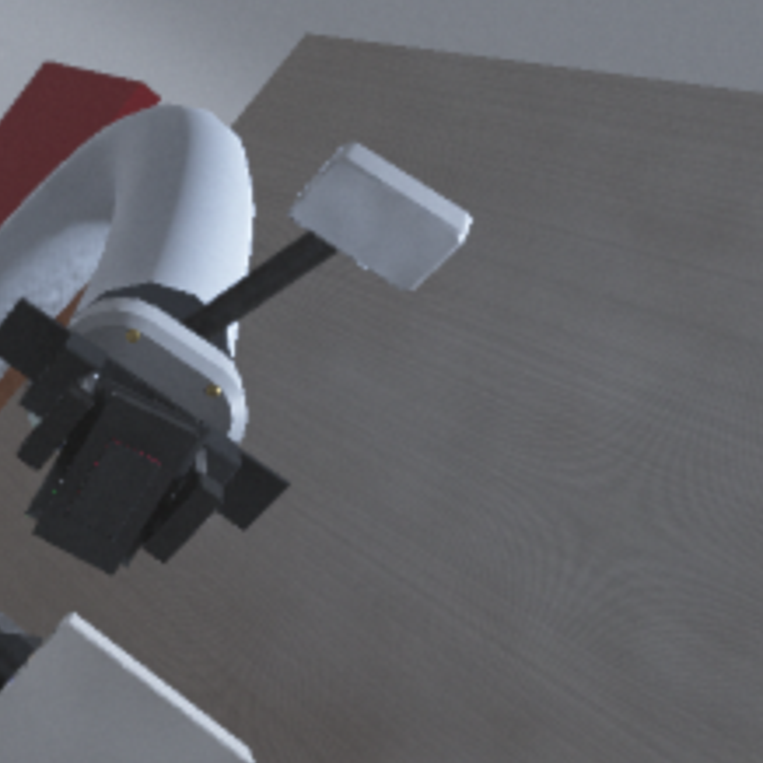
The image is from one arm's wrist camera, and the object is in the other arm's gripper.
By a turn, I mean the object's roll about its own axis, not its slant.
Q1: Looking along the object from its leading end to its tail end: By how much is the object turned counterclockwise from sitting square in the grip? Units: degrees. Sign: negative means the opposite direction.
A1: 10

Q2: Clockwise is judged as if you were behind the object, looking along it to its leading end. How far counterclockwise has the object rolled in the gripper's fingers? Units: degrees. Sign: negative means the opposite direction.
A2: -10
